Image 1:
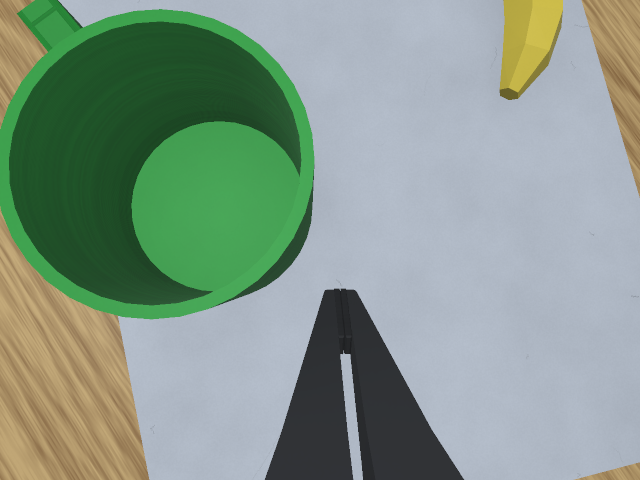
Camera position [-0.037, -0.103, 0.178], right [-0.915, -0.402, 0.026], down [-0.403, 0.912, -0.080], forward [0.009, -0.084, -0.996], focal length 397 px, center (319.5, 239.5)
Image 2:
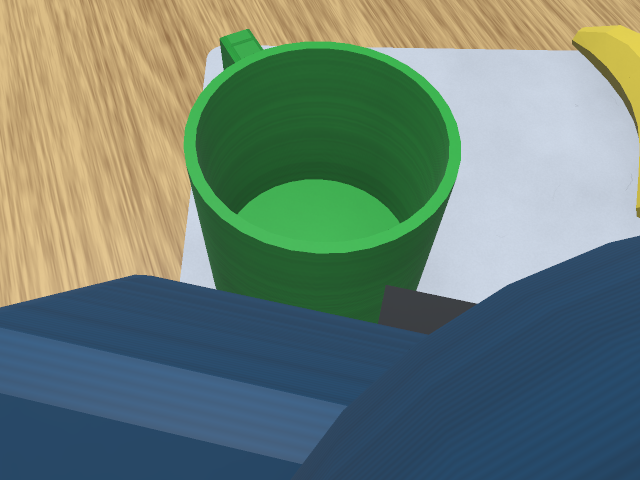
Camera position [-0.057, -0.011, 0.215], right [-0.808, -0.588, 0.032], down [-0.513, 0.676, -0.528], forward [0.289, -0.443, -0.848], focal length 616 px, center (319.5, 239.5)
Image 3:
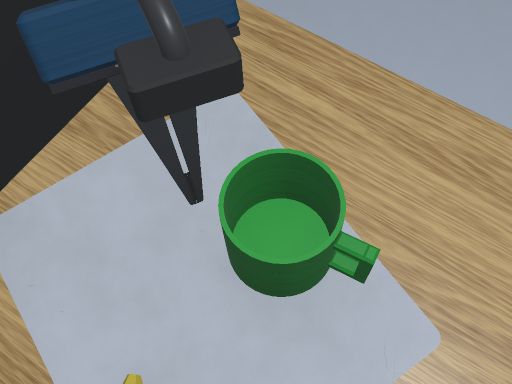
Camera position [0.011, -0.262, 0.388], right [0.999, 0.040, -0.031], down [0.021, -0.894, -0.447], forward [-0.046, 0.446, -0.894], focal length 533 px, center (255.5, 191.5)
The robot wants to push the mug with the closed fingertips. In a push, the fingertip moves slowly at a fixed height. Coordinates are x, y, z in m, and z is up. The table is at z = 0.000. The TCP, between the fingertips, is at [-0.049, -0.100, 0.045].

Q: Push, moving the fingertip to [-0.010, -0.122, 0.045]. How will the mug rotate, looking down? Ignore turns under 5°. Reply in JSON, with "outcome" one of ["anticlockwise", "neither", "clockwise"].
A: {"outcome": "anticlockwise"}

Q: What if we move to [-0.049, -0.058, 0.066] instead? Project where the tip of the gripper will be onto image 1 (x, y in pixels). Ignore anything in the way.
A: [284, 443]

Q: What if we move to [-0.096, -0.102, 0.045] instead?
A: [469, 346]
